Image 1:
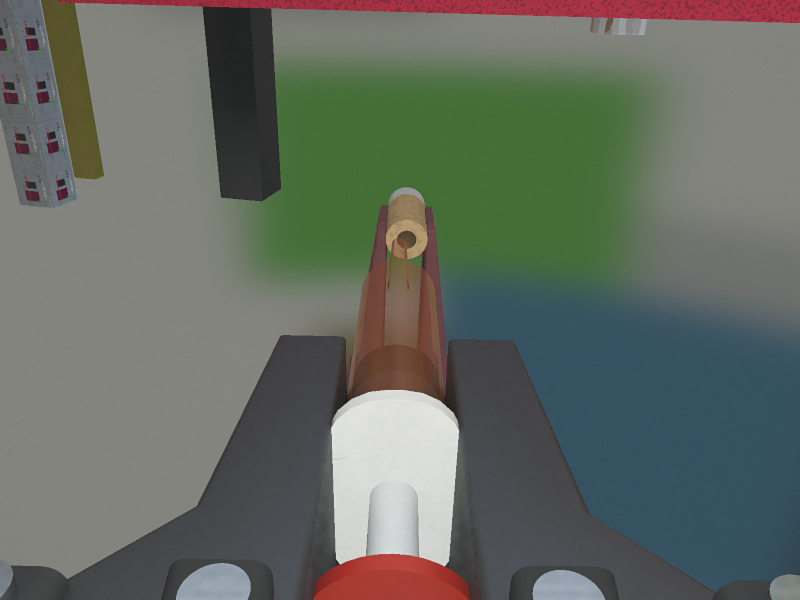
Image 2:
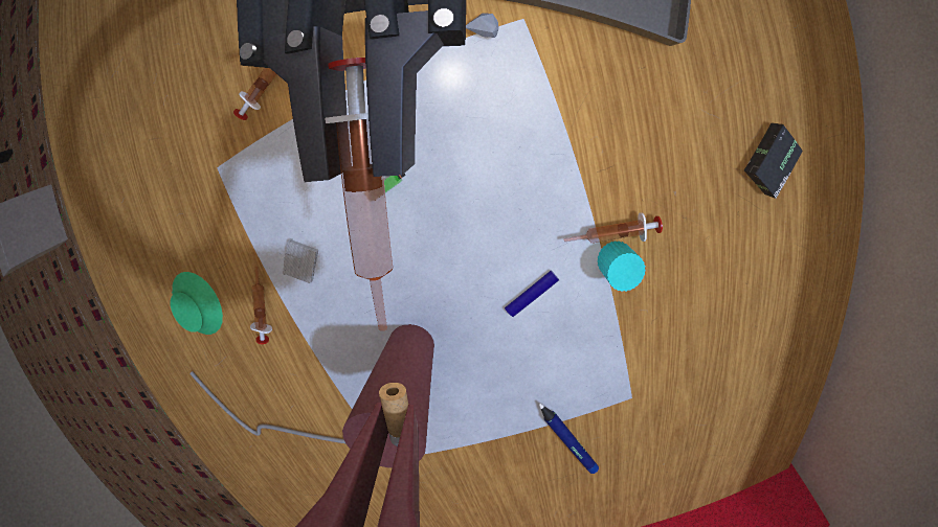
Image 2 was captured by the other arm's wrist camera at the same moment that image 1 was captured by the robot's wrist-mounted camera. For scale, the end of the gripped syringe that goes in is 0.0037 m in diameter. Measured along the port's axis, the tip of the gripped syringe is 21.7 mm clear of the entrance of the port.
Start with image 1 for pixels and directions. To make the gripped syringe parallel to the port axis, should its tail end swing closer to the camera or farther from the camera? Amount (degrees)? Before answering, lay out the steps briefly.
If it were straight, the gripped syringe would be seen about 22° from end-on
It's seen about 22° from end-on
Its tail end leans 22 - 22 = 0°
Final answer: 0°
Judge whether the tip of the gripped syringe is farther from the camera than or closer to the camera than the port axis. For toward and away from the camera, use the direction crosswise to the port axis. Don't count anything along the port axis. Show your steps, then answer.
Image 1: tip at (399, 244), port at (406, 239)
Image 2: tip at (383, 328), port at (392, 391)
Let g be the gap along the axis, d the offset away from image 1's camera, and s the offset to the right in image 1
s ≈ -1.6 mm
In image 1 it looks 0.9 mm out along the axis: 0.36 g + 0.93 d + 0.01 s = 0.9
In image 2 it looks 21.2 mm out along the axis: 0.74 g - 0.64 d - 0.2 s = 21.2
Solving: g = 21.8 mm, d = -7.4 mm
Final answer: closer
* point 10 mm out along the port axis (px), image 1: (406, 256)
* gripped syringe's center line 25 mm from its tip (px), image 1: (397, 302)
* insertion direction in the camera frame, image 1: [0.01, -0.45, 0.89]
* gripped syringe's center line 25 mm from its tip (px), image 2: (372, 260)
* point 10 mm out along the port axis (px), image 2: (388, 369)
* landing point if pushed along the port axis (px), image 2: (391, 377)
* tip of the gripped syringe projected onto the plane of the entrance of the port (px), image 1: (399, 208)
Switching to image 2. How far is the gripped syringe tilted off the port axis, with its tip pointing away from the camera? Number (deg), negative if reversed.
0
